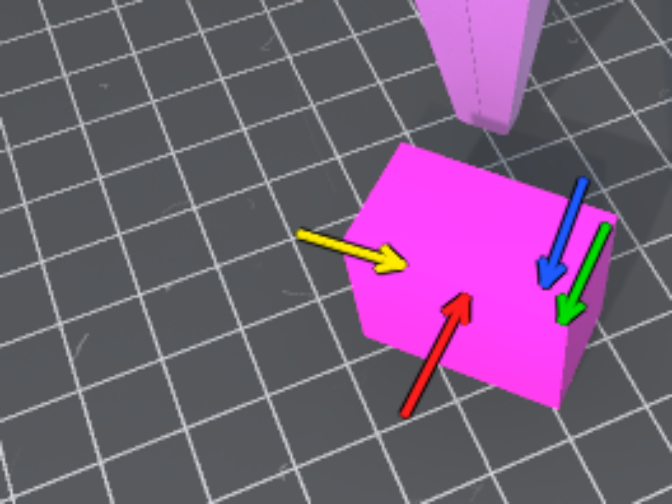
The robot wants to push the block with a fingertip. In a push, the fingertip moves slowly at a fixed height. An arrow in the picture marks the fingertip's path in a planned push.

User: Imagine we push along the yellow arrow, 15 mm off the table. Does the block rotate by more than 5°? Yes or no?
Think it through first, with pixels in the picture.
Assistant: The push goes from (300, 234) to (401, 264).
In the picture, it goes mostly right.
The center of mass is at (482, 279). Projected to the push's height, it's at (482, 290).
The push's line passes through the center of mass.
Pushing right, through the center of mass, slides it with almost no turn.
Answer: No
